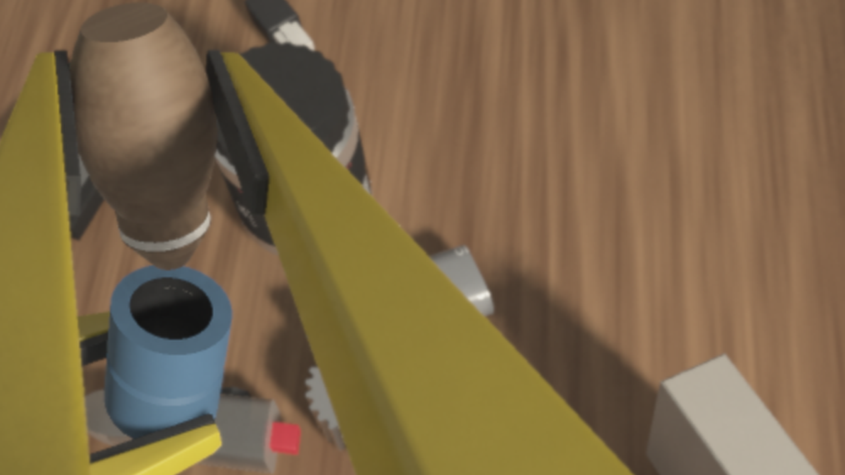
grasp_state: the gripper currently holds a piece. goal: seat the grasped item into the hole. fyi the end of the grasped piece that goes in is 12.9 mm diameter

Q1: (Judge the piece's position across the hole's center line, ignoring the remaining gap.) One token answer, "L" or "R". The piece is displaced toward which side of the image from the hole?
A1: L
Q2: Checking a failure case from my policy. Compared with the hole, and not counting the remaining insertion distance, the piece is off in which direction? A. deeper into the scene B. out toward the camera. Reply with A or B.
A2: B
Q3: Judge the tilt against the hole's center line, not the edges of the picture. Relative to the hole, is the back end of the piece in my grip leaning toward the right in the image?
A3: No
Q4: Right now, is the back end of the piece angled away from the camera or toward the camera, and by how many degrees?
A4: Away from the camera, 7 degrees
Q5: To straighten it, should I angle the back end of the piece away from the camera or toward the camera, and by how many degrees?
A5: Toward the camera, 7 degrees
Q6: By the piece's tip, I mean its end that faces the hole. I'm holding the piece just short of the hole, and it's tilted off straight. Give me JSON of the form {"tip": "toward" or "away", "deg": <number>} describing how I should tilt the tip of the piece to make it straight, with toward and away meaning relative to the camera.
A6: {"tip": "away", "deg": 7}
